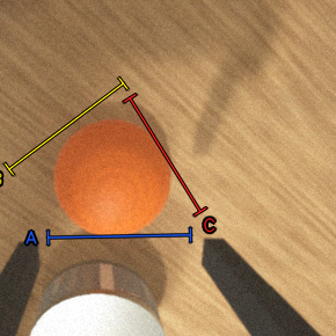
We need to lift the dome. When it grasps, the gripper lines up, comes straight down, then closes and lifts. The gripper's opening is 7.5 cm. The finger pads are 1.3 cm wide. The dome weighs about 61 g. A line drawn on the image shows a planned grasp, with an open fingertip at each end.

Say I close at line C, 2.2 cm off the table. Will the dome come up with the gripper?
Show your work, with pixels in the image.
Open fingertips: (129, 98) and (200, 211)
Way in: clear.
The fingers overlap it by 0.4 cm from their tips.
They only catch its edge, so the first finger pushes it aside.
Answer: No
